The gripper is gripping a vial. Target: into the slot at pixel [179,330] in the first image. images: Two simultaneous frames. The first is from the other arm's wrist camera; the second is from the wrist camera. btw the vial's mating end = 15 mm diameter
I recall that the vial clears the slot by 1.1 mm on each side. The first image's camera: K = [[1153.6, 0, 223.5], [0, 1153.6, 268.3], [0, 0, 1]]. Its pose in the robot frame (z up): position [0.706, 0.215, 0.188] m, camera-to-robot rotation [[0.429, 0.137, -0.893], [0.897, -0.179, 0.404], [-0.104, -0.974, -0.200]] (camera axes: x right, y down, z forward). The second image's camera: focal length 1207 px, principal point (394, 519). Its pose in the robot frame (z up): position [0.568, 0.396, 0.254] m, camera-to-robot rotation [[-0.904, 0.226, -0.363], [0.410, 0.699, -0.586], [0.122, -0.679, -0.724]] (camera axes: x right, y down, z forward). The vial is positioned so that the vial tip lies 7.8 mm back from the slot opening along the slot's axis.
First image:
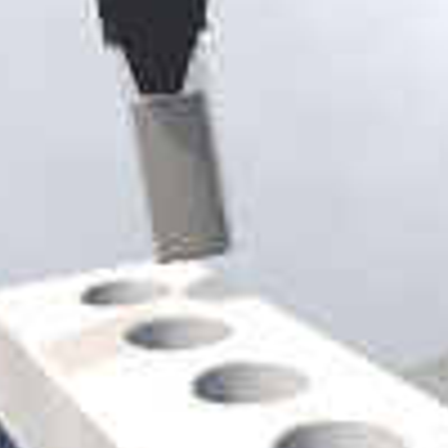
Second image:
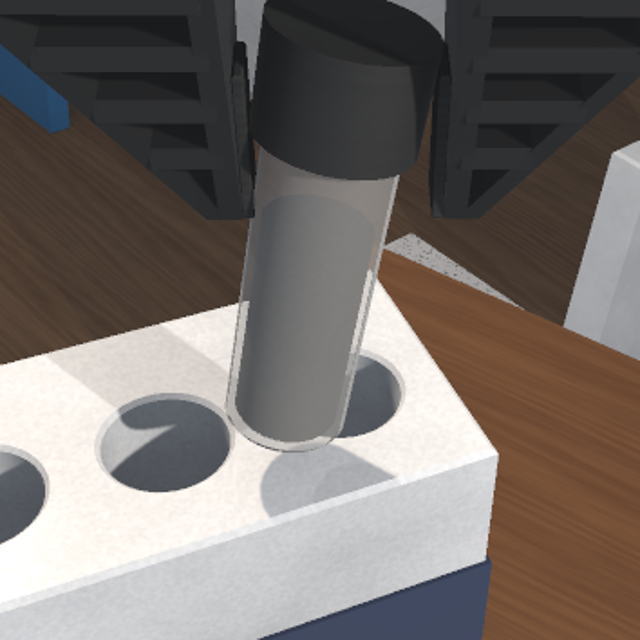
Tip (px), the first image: (195, 255)
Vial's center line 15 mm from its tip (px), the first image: (180, 171)
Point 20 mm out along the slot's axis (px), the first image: (171, 212)
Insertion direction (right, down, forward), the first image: [0.06, 0.95, 0.30]
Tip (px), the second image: (284, 417)
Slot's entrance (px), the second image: (165, 440)
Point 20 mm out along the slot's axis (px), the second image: (144, 324)
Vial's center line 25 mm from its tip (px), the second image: (314, 246)
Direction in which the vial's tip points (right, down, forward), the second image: [-0.20, 0.71, 0.67]
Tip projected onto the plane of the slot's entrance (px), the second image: (286, 459)
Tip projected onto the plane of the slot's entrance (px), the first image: (197, 297)
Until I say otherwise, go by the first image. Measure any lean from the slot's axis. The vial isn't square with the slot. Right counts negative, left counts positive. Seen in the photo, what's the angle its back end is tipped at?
6°
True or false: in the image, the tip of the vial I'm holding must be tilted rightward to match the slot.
False
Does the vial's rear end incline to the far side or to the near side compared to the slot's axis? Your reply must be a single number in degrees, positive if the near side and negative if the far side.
-10
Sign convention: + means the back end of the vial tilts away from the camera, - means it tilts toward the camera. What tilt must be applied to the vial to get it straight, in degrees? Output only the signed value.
-10
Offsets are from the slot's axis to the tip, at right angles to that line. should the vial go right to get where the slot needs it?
no
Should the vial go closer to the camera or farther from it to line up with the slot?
Closer
